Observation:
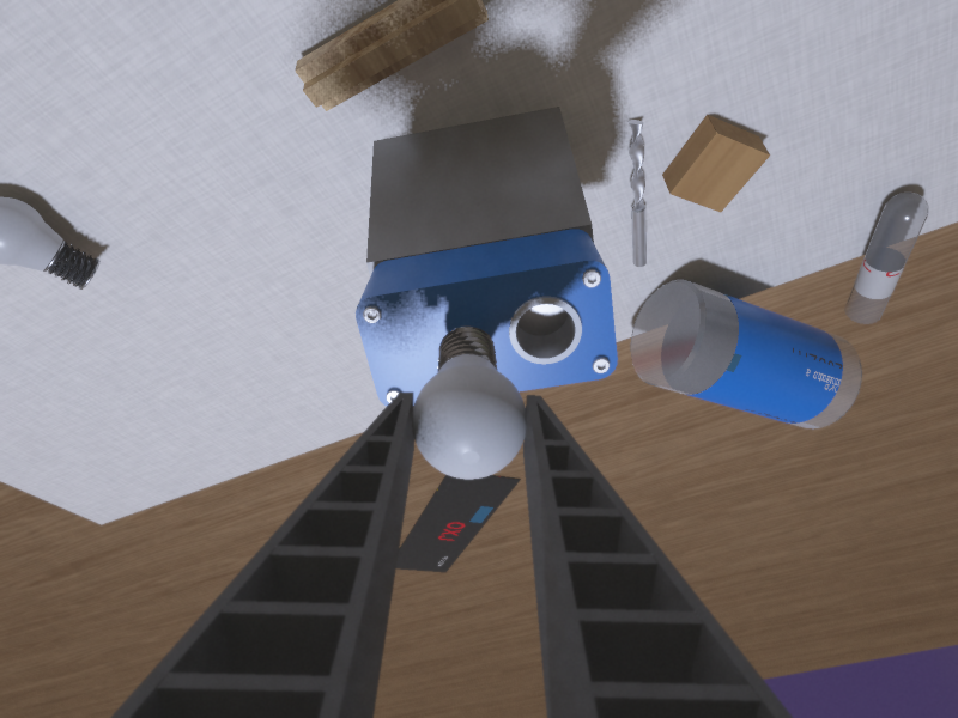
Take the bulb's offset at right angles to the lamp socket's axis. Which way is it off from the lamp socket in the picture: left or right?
Left

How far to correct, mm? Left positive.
-24.1 mm

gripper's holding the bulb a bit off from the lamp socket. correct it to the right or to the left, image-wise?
to the right

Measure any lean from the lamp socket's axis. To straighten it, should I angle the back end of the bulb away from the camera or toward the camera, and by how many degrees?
Toward the camera, 5 degrees

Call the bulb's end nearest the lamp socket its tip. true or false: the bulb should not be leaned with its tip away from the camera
false

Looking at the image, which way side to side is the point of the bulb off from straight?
Left
